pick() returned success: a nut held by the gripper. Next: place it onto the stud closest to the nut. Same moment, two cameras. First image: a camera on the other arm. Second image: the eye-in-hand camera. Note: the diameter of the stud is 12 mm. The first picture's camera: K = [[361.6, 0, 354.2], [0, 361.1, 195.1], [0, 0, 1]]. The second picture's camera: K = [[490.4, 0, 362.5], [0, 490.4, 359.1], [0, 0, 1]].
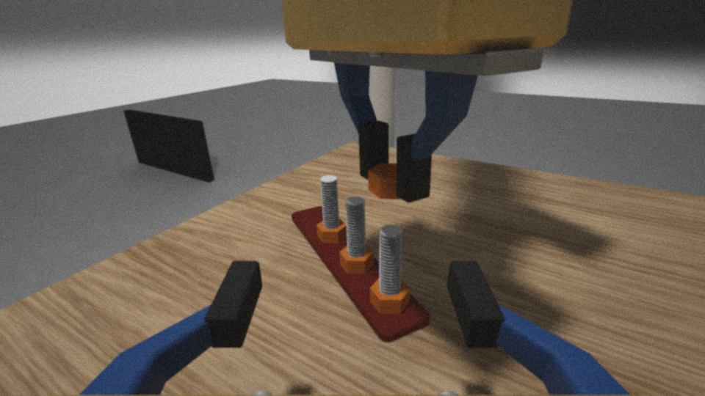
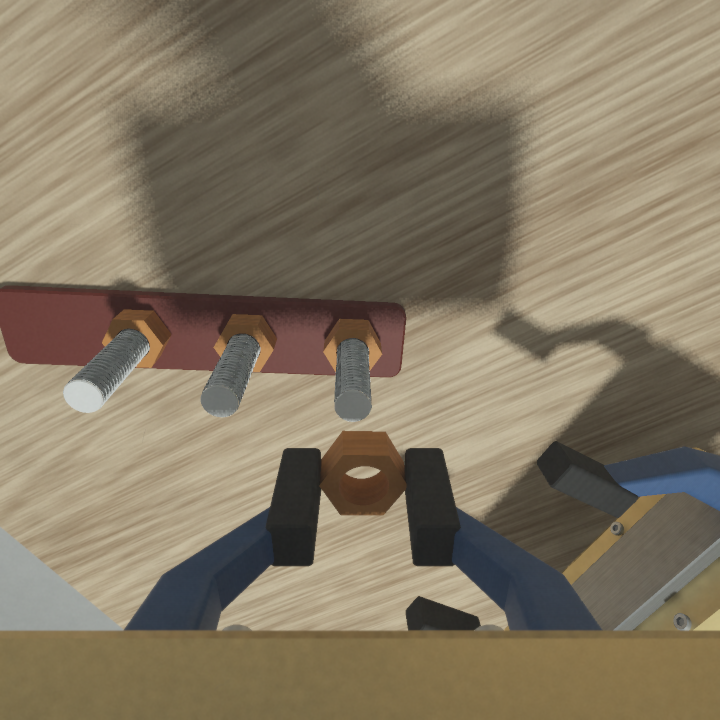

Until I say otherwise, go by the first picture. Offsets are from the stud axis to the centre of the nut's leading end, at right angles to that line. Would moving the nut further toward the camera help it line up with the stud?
No

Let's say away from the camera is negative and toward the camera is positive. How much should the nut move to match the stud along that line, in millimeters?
-3 mm

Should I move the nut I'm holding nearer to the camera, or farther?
I should move it farther.
